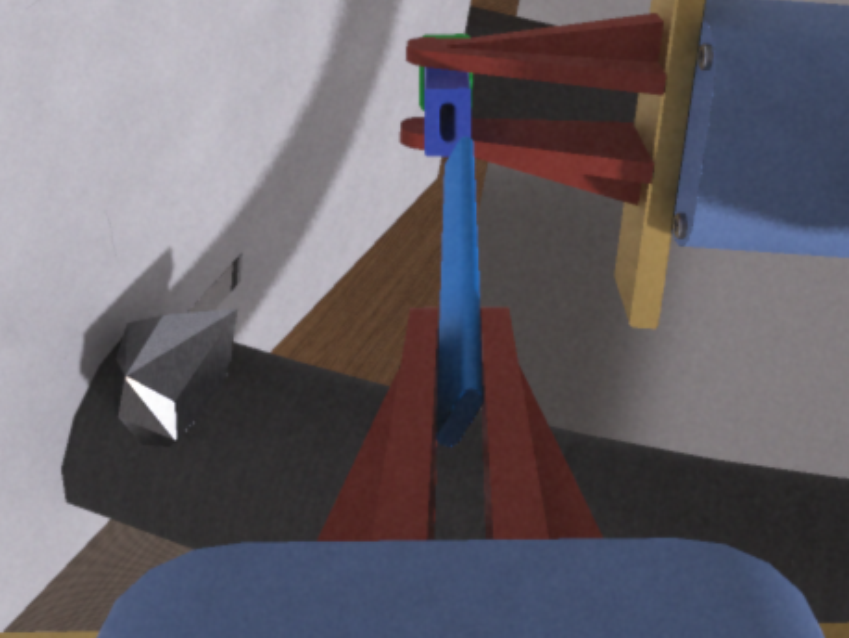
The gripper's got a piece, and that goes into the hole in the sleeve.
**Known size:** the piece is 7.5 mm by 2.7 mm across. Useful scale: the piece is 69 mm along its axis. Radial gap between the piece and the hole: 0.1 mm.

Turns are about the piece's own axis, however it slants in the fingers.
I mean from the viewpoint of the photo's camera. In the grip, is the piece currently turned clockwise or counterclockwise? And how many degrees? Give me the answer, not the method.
29° clockwise

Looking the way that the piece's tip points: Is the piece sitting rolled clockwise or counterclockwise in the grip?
Clockwise

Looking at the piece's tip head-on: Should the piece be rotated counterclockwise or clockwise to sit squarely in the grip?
Clockwise

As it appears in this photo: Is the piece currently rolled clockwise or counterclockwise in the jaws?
Clockwise
